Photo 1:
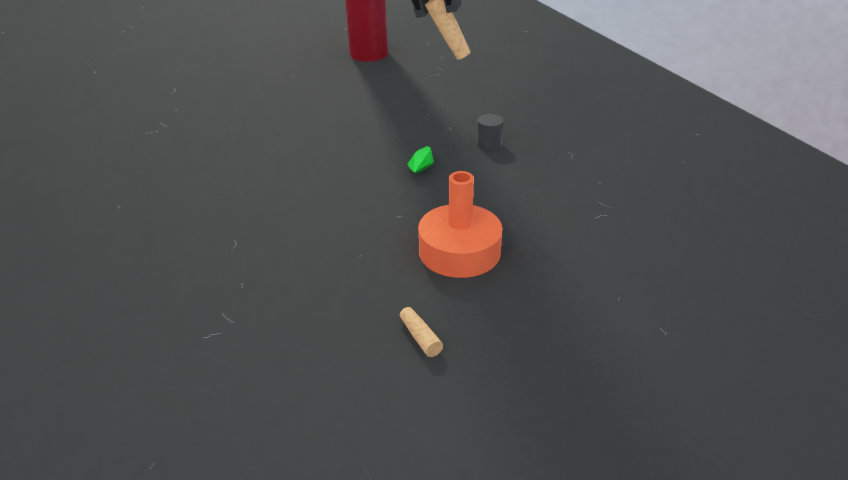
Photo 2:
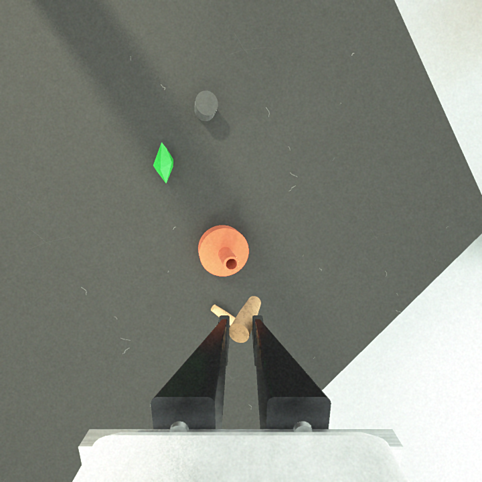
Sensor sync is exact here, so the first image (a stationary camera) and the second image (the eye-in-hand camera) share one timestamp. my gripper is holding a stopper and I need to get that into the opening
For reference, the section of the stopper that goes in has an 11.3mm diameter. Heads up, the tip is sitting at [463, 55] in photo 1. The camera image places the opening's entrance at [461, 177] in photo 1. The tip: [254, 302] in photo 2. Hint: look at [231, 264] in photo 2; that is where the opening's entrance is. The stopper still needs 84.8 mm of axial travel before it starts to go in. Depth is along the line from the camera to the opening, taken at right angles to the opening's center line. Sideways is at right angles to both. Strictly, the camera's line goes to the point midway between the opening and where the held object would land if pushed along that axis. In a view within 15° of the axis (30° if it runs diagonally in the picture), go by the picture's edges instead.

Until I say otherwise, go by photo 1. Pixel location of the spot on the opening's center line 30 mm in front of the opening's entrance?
[462, 137]
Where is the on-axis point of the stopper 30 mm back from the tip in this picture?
[439, 10]
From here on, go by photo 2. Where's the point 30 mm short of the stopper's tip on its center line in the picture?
[242, 326]
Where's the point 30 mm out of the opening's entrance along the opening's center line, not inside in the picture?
[237, 274]
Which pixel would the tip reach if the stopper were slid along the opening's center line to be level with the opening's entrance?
[230, 263]
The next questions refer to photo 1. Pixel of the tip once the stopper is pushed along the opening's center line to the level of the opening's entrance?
[461, 176]
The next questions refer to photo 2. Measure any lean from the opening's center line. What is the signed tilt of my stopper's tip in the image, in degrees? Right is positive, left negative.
27°
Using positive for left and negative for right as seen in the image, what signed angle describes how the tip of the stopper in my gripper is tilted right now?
-27°
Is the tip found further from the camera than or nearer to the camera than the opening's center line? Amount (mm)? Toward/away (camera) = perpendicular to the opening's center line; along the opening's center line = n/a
Nearer, 1 mm
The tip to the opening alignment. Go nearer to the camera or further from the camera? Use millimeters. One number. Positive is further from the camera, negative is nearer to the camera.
1
